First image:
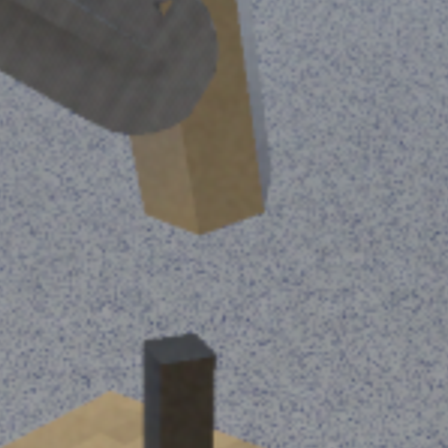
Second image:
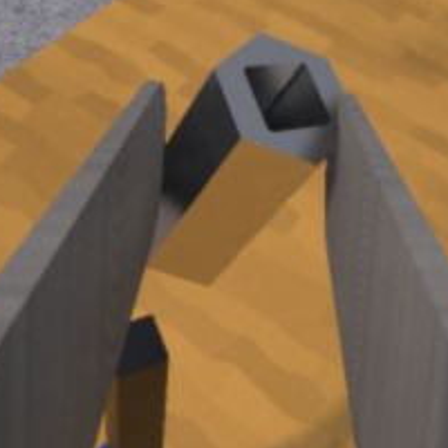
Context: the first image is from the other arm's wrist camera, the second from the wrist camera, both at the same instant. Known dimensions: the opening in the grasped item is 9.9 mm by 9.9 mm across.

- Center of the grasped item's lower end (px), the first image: (209, 194)
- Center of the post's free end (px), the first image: (179, 348)
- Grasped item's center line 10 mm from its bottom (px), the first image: (200, 138)
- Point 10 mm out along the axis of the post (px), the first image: (179, 290)
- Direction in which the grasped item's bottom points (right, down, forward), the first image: [0.11, 0.73, 0.68]
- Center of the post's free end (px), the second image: (135, 345)
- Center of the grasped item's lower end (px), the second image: (187, 226)
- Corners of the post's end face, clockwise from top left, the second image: (101, 331), (152, 313), (170, 359), (117, 379)
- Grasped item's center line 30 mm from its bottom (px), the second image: (263, 127)
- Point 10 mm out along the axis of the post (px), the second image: (136, 314)
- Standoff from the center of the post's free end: 2.89 cm
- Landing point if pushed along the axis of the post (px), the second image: (180, 322)
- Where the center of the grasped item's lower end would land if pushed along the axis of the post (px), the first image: (205, 369)
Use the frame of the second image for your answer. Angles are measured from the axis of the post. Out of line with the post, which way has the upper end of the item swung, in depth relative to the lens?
Toward the lens
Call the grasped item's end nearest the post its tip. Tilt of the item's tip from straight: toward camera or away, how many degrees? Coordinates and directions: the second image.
Away, 8.8°
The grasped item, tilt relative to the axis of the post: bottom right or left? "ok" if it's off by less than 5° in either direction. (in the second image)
Left
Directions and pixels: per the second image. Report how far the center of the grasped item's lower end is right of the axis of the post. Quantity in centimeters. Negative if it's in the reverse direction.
+0.76
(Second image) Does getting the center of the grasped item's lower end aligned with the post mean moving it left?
Yes
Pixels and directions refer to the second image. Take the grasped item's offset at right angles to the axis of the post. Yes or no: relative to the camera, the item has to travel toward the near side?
Yes
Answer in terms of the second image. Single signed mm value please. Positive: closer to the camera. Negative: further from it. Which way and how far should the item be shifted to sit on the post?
4.3
